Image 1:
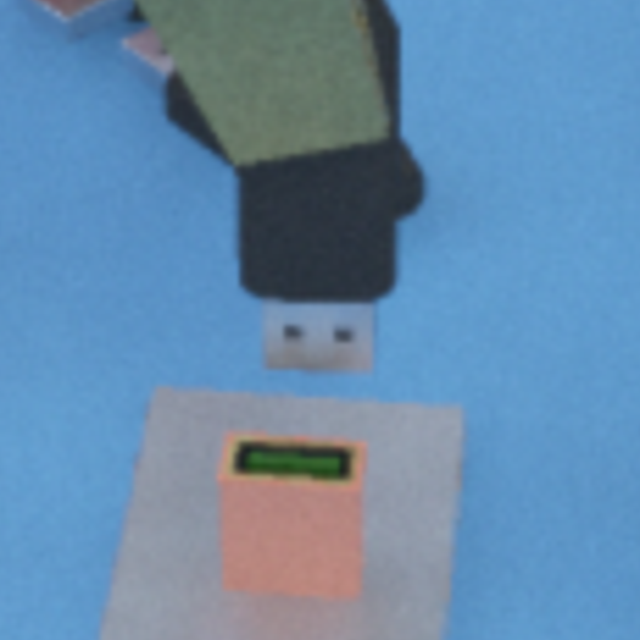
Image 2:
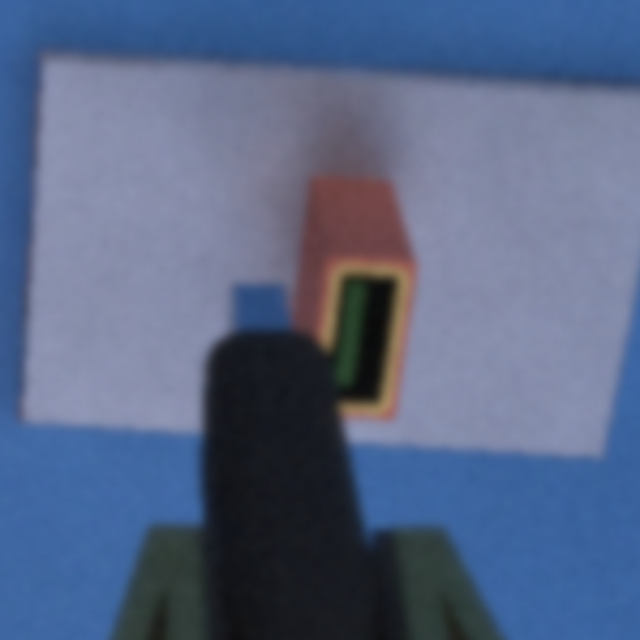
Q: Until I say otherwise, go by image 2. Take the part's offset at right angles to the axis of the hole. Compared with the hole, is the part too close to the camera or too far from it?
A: Too close
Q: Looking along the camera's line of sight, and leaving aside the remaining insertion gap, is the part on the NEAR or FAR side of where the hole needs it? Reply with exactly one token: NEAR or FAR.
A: NEAR
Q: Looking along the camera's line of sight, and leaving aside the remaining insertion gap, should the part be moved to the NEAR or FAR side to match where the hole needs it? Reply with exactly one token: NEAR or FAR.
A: FAR
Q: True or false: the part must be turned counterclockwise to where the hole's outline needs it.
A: False
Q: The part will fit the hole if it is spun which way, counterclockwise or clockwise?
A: clockwise
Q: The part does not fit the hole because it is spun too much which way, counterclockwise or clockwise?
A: counterclockwise
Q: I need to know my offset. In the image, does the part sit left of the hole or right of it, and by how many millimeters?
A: Left of it, 8.7 mm
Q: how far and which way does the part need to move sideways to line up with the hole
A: 8.7 mm right
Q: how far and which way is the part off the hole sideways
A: 8.7 mm left
